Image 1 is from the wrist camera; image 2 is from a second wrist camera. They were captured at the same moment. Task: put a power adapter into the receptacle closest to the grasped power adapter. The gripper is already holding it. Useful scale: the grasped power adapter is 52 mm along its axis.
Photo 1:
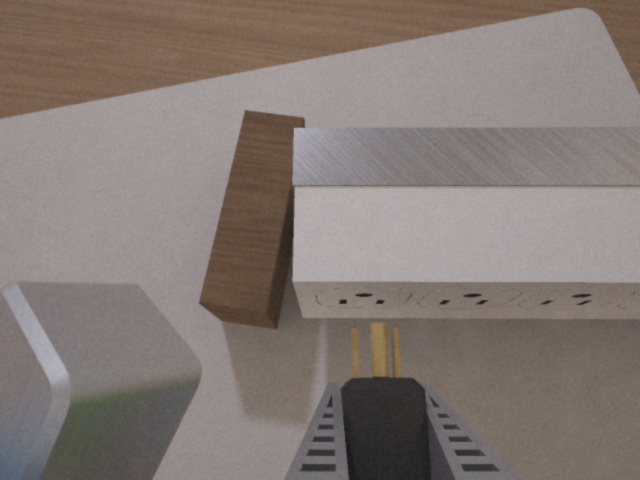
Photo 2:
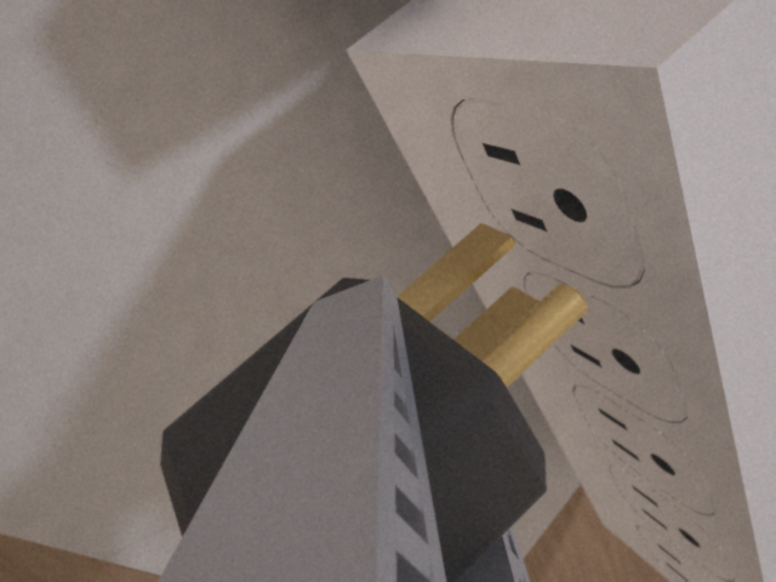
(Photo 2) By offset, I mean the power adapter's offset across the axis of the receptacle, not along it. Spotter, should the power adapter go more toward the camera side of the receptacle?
No
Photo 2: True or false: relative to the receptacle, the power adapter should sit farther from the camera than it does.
True
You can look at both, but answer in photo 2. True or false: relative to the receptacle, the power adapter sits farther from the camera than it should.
False
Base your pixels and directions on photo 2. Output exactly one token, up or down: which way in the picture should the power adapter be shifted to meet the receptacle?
up
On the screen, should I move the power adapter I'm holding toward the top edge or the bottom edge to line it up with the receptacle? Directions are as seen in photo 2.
top
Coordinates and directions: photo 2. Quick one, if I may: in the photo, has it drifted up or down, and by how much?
Down, 9 mm
